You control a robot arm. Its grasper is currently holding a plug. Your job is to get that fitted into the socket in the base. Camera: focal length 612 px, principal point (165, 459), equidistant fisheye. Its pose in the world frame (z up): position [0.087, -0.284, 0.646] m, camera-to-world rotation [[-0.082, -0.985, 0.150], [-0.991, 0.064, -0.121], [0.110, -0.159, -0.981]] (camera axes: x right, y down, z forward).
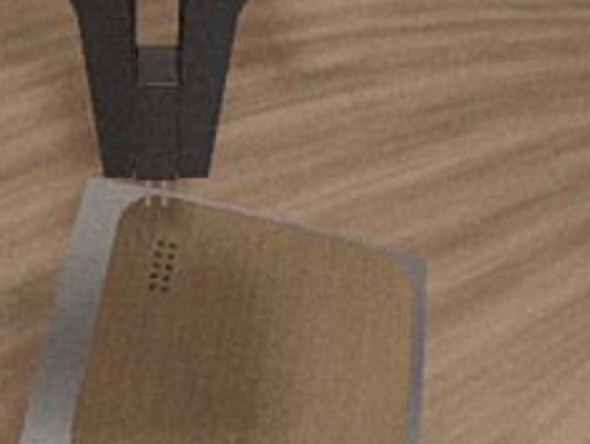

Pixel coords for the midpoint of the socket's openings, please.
(162, 265)
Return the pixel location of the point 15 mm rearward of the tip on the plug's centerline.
(156, 106)
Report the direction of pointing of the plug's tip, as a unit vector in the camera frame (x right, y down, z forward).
[-0.02, 0.47, 0.88]
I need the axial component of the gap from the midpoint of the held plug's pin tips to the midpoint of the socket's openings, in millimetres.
28 mm
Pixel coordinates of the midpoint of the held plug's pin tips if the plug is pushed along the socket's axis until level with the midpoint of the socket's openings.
(143, 261)
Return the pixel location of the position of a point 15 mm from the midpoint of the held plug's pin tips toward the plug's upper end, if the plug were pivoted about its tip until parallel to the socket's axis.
(166, 127)
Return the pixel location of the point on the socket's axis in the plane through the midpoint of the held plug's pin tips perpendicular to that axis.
(180, 190)
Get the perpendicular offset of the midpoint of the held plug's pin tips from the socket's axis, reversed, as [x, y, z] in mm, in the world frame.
[-1.0, -3.9, 0.0]
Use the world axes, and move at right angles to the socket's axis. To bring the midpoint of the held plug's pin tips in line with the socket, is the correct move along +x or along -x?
-x
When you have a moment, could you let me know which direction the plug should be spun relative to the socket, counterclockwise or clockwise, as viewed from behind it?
Clockwise
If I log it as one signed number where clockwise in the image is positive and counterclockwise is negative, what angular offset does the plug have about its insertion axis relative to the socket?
-9°
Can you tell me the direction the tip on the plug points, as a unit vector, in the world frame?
[-0.33, -0.06, -0.94]
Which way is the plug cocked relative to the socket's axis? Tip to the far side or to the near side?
near side
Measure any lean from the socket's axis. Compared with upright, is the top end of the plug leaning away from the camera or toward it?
away
